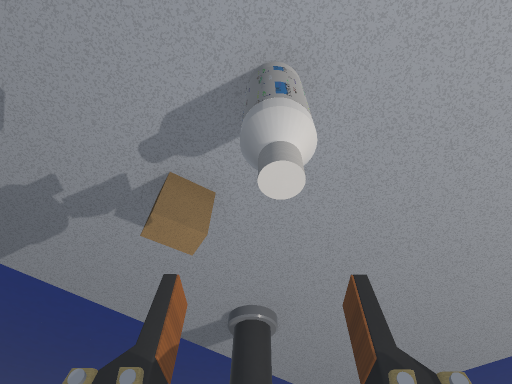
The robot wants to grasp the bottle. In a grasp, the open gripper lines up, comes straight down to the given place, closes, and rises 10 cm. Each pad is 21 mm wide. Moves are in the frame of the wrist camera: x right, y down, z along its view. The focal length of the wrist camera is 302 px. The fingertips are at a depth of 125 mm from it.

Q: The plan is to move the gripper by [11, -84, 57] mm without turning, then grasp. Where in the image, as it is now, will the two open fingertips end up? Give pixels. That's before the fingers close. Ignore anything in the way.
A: [224, 120] and [335, 119]

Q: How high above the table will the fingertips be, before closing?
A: 124 mm

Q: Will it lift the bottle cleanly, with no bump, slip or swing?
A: No.

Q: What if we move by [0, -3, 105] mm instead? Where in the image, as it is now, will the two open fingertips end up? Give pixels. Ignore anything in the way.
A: [216, 241] and [304, 241]

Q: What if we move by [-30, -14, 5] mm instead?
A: [118, 254] and [273, 254]

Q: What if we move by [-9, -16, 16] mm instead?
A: [172, 244] and [316, 244]

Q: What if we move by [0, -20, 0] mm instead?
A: [183, 242] and [346, 242]

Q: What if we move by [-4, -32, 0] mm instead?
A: [173, 214] and [336, 213]

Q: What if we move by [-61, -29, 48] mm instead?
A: [96, 213] and [213, 212]

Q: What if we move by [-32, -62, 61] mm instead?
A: [156, 158] and [264, 157]
